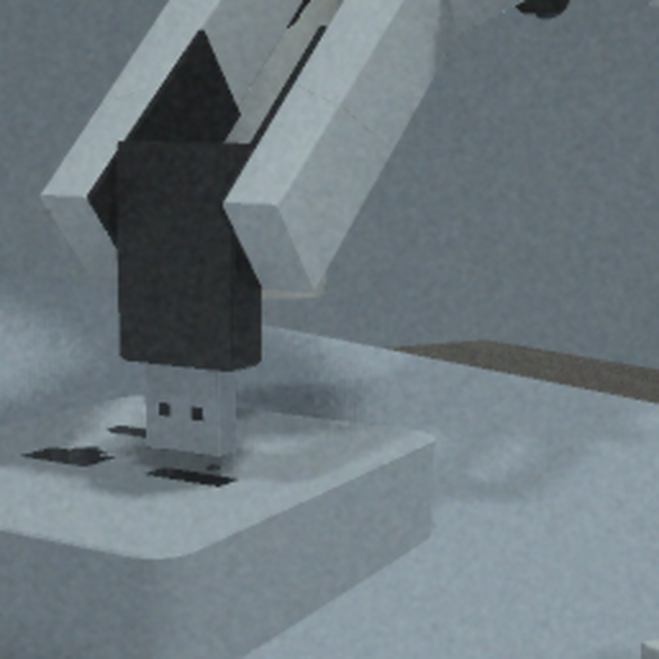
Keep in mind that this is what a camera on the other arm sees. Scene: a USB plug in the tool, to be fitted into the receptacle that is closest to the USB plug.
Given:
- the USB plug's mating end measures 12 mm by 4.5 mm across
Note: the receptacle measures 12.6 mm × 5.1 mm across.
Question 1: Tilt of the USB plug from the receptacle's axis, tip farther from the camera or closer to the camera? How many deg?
0°
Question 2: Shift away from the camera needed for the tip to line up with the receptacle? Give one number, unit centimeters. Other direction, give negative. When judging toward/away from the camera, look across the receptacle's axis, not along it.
-0.02
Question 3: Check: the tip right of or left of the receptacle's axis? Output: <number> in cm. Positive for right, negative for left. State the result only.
-0.01
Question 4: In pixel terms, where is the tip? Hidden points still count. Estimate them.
[190, 449]
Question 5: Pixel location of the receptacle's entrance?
[191, 476]
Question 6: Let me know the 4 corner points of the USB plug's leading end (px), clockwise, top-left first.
[145, 447], [164, 441], [236, 452], [218, 458]
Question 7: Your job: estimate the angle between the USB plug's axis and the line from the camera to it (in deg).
77
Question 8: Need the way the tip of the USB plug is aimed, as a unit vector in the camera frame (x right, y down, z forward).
[-0.03, 0.97, 0.25]
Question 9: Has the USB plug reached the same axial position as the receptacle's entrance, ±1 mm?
No
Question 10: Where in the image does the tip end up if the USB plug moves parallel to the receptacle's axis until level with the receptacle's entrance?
[191, 476]
